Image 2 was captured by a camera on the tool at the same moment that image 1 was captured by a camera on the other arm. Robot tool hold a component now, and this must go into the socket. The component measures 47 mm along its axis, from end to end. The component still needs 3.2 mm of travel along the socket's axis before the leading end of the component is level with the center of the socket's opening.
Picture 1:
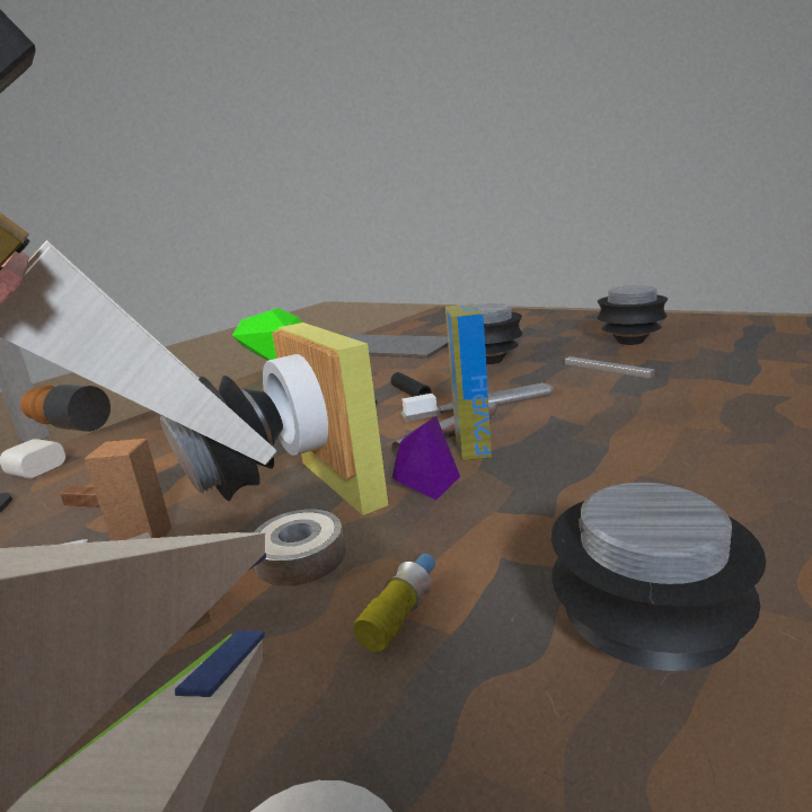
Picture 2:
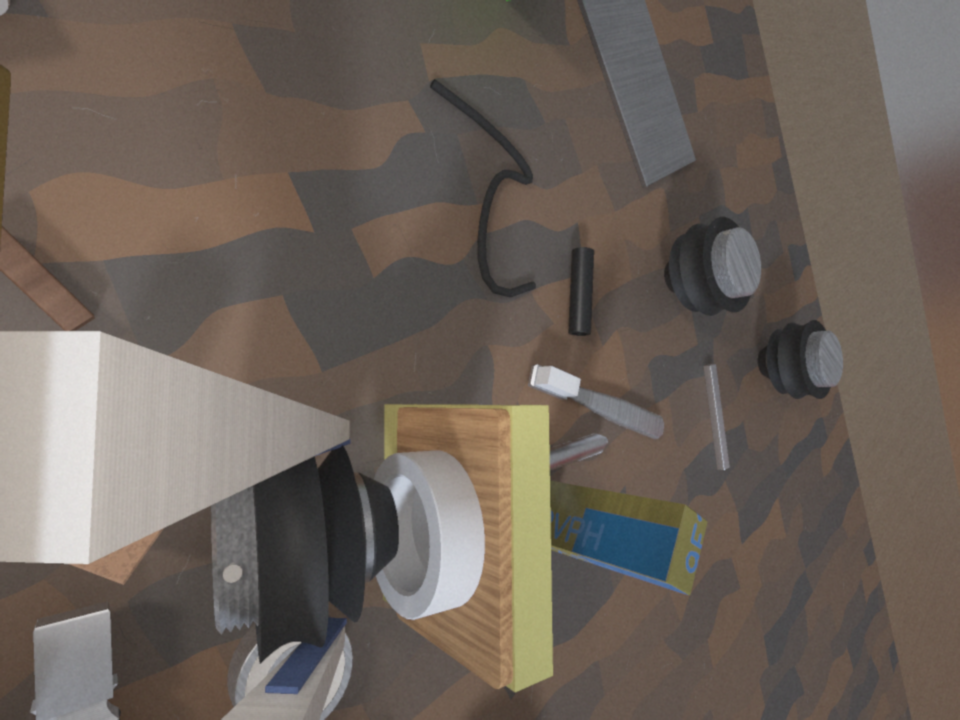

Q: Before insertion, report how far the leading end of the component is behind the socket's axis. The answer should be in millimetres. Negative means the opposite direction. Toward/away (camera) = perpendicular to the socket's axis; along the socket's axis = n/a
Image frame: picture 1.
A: 4.1

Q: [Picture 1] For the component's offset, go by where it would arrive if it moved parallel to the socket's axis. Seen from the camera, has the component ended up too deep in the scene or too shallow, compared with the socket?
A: Too deep

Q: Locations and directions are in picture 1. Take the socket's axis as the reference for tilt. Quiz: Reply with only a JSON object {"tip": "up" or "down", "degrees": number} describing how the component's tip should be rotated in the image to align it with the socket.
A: {"tip": "down", "degrees": 11}

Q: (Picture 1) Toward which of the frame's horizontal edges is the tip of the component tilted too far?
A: Toward the top edge
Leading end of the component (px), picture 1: (271, 410)
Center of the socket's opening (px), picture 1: (280, 408)
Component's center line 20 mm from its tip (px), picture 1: (234, 429)
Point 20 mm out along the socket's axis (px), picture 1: (240, 419)
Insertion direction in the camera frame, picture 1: [0.85, -0.26, 0.47]
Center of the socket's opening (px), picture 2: (399, 533)
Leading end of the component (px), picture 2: (388, 521)
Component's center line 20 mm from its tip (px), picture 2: (320, 533)
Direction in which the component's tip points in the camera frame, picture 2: [0.90, -0.03, 0.44]
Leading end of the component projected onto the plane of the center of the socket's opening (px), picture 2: (398, 519)
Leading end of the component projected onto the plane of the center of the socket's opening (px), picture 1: (278, 409)
